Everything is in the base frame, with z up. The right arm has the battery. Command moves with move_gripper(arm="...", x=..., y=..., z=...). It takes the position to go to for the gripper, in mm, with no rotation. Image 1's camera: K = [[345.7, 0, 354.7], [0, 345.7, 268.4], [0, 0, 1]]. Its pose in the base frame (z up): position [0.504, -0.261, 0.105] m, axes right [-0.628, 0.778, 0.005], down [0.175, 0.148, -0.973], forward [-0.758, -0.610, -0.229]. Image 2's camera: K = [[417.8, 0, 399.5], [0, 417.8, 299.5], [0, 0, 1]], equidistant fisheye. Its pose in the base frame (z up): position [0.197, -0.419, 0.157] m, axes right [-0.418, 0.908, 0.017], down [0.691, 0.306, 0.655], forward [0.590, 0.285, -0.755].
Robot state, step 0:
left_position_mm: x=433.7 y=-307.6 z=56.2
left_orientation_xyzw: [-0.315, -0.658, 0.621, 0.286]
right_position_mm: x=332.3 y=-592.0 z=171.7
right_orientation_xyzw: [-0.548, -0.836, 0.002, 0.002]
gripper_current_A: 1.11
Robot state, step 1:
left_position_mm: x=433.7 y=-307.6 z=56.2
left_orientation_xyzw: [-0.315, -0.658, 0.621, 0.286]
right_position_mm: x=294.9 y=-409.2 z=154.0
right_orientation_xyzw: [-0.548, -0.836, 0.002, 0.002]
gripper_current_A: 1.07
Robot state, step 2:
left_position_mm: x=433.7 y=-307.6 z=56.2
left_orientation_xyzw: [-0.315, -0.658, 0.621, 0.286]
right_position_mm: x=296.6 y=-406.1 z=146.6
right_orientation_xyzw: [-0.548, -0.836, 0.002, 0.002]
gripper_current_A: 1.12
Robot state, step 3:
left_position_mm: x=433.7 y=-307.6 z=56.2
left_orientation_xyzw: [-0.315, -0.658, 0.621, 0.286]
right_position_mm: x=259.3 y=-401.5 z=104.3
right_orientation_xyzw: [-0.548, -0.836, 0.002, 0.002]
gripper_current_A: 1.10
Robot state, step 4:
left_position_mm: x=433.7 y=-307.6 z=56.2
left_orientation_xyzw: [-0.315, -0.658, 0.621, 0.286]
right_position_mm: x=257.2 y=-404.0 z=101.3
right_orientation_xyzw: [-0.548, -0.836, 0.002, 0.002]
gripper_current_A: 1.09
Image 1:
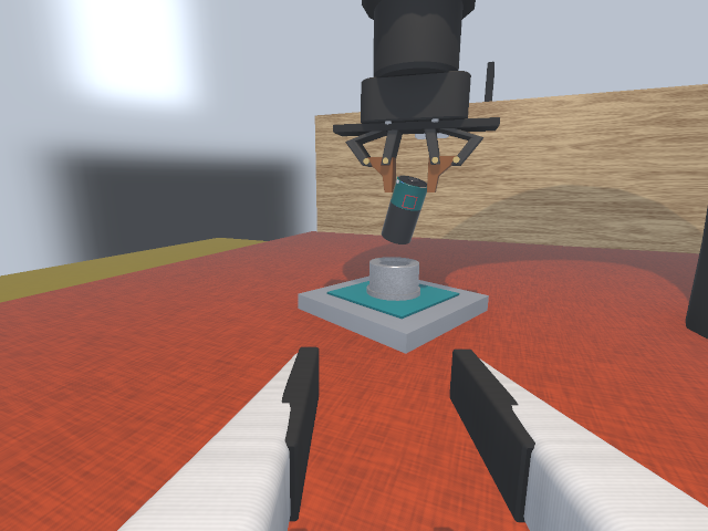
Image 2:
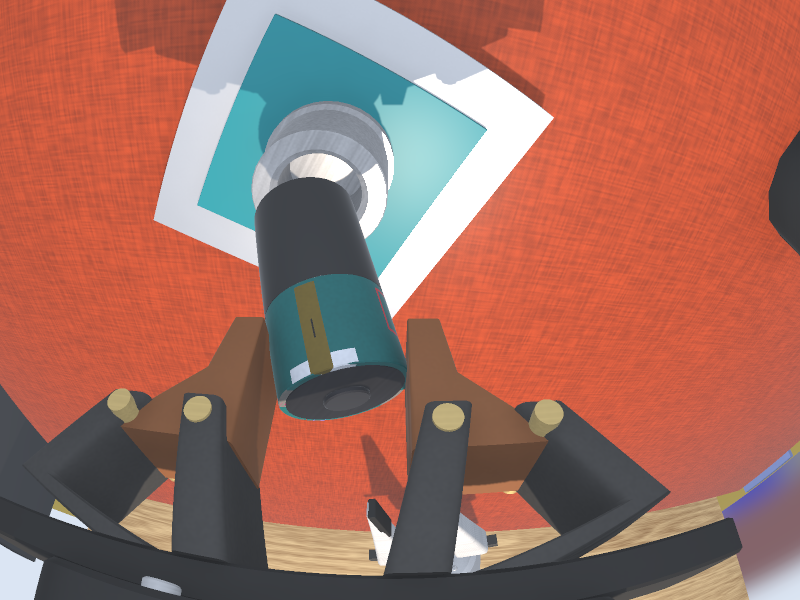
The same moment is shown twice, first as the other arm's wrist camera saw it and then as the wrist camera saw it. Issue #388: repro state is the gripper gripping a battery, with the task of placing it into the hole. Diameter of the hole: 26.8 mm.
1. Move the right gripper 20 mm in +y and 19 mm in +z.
move_gripper(arm="right", x=257.2, y=-384.0, z=120.3)

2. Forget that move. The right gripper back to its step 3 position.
move_gripper(arm="right", x=259.3, y=-401.5, z=104.3)
